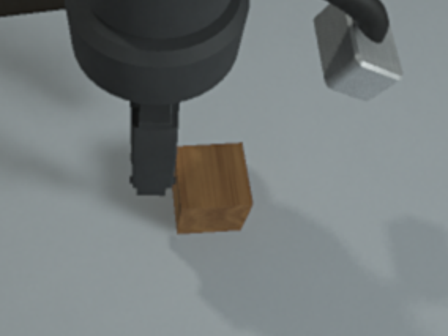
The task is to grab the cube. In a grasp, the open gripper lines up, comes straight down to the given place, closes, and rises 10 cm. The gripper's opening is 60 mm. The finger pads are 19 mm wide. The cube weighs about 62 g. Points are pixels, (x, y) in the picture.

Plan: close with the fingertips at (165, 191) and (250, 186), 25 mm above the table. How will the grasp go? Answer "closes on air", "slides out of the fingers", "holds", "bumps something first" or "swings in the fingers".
holds
